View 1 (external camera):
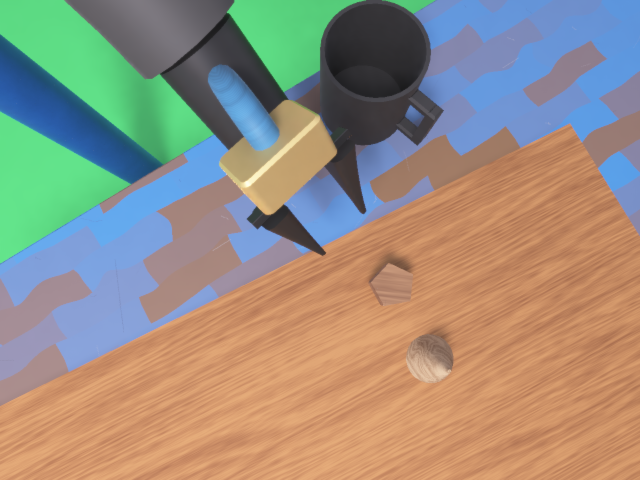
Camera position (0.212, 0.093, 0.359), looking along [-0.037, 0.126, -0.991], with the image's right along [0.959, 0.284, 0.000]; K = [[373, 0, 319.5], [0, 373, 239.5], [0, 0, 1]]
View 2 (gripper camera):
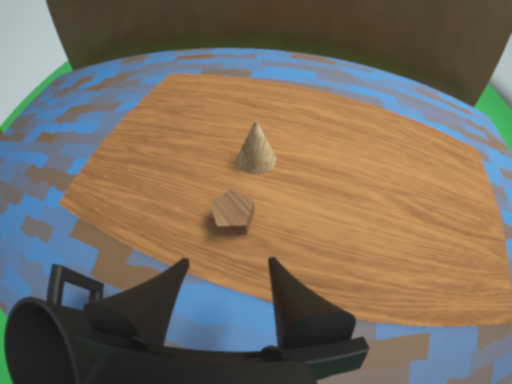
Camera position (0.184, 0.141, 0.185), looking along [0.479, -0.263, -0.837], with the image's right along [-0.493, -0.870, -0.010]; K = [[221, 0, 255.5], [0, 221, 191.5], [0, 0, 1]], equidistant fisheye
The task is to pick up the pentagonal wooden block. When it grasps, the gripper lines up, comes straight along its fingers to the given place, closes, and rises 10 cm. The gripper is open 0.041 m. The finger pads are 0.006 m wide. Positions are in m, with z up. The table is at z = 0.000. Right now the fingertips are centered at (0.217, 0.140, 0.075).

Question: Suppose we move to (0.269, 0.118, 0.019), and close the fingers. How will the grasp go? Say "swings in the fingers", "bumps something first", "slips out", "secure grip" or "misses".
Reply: secure grip

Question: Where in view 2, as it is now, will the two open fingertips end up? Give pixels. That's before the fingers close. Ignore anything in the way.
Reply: (208, 215) and (256, 214)

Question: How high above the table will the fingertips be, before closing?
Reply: 0.019 m
